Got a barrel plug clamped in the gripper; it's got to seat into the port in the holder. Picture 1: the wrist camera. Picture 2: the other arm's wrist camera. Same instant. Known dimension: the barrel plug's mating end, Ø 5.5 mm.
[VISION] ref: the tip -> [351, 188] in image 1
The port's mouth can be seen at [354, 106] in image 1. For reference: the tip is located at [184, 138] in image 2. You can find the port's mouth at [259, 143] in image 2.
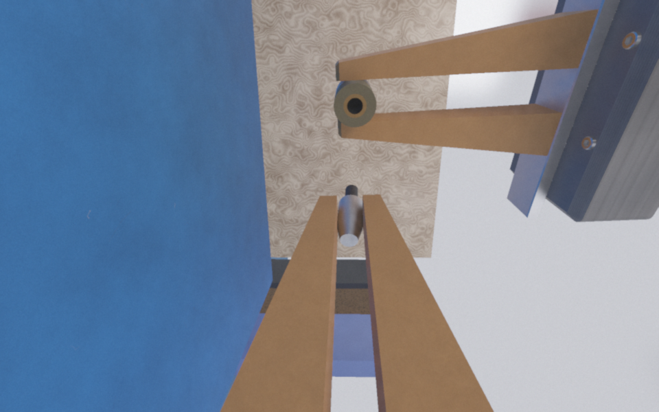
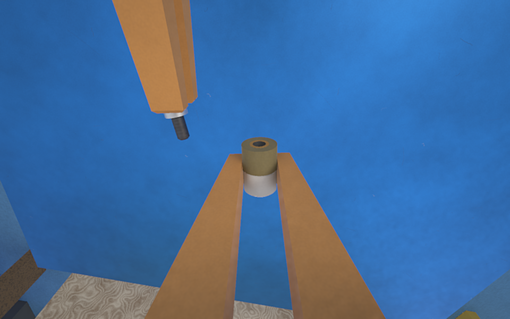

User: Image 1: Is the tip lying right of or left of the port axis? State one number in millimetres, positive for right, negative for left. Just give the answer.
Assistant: -3.3
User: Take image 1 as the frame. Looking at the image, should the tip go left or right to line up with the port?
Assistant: right
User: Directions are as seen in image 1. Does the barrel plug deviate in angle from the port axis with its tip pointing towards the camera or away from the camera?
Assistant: towards
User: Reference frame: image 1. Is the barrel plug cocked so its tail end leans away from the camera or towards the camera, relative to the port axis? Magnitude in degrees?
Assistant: 8° away
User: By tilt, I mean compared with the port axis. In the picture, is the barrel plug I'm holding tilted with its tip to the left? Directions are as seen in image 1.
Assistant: No
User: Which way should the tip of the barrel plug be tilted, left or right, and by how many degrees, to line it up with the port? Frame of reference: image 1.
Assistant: Left, 3 degrees
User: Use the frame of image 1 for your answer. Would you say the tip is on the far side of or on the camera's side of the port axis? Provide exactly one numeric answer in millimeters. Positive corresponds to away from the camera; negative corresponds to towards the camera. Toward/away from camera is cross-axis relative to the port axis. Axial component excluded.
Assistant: +34.0
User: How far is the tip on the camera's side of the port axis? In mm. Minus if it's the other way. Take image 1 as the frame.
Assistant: -34.0
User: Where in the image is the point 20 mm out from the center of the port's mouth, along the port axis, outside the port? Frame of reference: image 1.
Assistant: [356, 119]
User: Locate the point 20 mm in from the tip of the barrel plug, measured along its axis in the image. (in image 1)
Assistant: [350, 219]
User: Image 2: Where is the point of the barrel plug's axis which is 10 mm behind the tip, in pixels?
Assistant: [177, 117]
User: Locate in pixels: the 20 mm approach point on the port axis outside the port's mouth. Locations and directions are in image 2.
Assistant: [258, 99]
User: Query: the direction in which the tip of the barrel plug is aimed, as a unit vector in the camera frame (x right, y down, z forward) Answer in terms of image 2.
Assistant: [0.16, 0.89, 0.42]
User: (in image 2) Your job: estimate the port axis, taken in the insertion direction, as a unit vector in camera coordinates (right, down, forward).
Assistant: [0.03, 0.88, 0.47]
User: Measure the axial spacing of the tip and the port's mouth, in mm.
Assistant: 2.7
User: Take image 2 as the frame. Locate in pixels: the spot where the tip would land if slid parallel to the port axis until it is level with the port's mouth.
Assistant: [185, 144]
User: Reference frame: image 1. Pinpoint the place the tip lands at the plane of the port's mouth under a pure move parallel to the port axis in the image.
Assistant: [351, 185]
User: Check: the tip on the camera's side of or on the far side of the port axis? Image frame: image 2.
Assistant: far side
